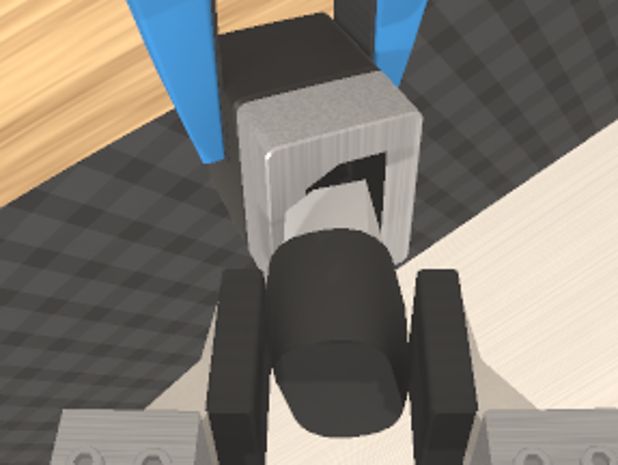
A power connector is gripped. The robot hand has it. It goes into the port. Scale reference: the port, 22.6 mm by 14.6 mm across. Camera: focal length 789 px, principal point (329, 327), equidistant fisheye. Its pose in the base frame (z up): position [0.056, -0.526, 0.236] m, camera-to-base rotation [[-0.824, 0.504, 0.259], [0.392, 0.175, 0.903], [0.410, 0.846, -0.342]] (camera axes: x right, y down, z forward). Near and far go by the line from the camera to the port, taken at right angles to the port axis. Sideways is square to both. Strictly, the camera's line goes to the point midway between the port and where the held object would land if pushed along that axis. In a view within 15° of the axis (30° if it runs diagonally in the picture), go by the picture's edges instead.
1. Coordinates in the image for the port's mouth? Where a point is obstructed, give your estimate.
(345, 212)

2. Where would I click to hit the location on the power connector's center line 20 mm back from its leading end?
(339, 325)

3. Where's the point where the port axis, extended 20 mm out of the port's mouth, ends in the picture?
(399, 291)

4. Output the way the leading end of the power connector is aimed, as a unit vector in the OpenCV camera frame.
[0.00, -0.76, 0.66]

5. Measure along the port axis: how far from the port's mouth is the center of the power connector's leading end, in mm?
4.0 mm

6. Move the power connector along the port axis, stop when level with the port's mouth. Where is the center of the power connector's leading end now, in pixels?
(328, 221)

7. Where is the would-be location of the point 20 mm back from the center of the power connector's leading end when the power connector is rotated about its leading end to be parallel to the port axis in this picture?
(392, 319)

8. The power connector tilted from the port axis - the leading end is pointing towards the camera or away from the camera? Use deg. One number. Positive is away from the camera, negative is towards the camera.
12

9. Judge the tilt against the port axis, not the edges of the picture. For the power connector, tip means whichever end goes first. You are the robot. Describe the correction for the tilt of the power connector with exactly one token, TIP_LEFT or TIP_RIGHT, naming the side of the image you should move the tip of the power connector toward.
TIP_LEFT

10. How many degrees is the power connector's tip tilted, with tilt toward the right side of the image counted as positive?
21°

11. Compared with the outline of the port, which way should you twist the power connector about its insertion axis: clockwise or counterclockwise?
Twist it clockwise.

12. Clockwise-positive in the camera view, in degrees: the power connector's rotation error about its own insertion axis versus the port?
-14°

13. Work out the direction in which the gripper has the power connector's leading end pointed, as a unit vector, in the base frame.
[-0.21, 0.46, -0.86]

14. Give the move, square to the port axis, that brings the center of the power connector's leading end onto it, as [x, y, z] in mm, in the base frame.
[-3.2, 0.9, -0.2]
